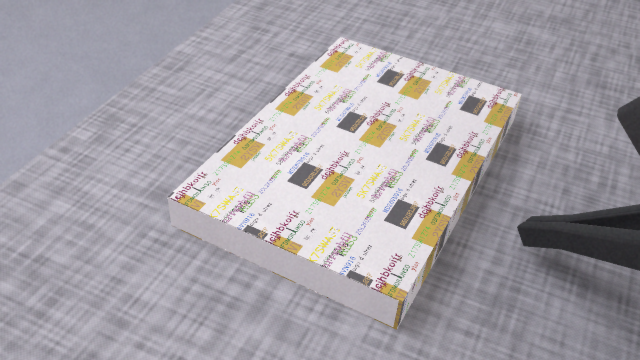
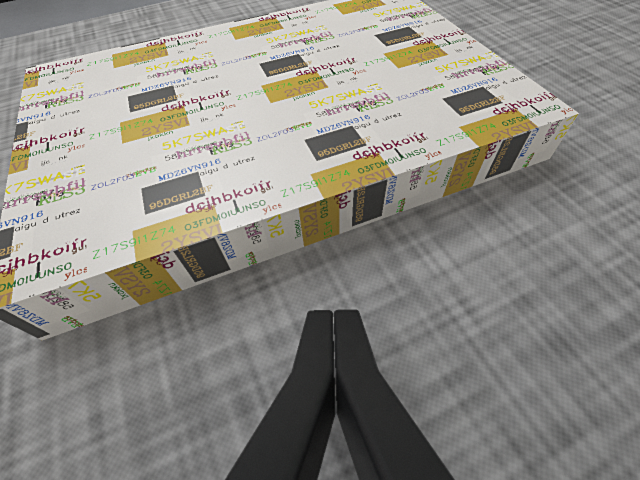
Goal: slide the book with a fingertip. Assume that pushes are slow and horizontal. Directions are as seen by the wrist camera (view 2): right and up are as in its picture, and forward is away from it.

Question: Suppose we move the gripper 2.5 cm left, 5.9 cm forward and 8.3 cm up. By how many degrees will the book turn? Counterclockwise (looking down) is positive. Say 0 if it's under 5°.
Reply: 0

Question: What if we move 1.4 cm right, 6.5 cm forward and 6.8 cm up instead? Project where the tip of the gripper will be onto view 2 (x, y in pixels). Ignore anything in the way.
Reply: (358, 152)

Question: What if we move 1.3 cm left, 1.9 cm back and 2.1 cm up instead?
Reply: (282, 262)
